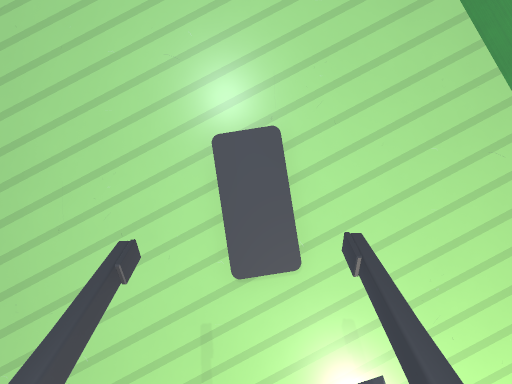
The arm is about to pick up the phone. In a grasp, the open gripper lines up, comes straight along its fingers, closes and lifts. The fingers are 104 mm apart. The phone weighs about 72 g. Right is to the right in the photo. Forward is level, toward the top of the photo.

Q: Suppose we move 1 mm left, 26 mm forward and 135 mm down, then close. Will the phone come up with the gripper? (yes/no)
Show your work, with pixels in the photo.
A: Open fingertips: (196, 198) and (299, 195)
Their height above the table: 5 mm
Way in: clear.
The fingers overlap it by 8 mm from their tips.
Width at the pads: 72 mm
Once gripped, the pads press on it about 5° from head-on.
Weight: about 72 g
Center of mass: (256, 201)
The pads can hold that.
Answer: yes

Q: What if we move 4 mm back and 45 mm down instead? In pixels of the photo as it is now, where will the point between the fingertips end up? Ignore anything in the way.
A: (244, 239)

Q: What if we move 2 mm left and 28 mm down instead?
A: (239, 237)
